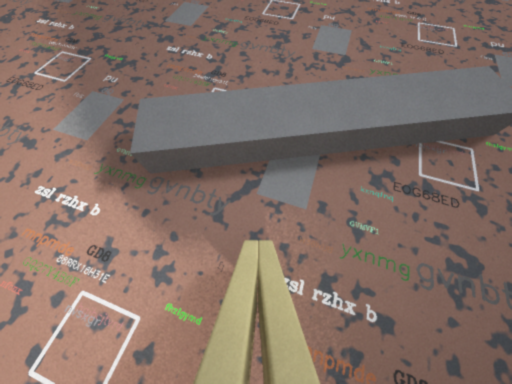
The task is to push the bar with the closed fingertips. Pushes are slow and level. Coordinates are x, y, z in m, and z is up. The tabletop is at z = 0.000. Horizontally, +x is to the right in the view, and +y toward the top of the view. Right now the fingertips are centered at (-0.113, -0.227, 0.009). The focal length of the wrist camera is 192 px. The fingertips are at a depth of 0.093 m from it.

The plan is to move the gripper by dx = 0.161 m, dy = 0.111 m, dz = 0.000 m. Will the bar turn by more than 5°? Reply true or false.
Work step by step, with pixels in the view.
The push goes from (258, 261) to (480, 97).
In the view, it goes mostly right.
The center of mass is at (325, 117).
The push's line passes below the center of mass.
Pushing right, below the center of mass, turns it counterclockwise.
Answer: true
